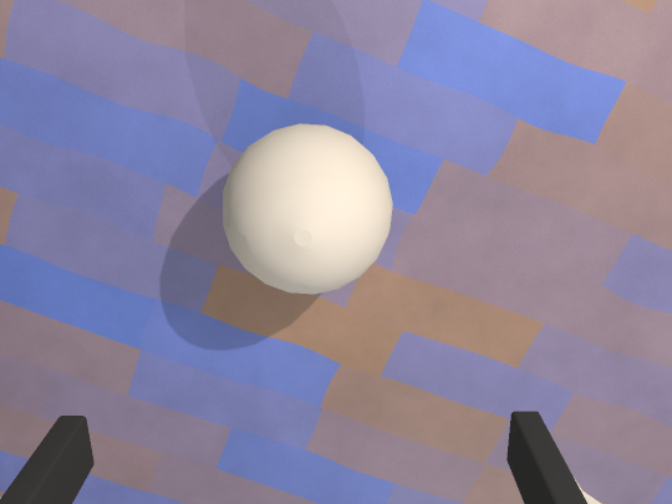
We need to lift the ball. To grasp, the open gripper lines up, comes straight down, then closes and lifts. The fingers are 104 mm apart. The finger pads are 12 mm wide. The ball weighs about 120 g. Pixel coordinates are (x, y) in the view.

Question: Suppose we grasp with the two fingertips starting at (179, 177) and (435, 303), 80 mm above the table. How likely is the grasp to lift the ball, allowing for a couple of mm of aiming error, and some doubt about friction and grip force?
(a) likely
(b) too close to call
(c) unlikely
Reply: c
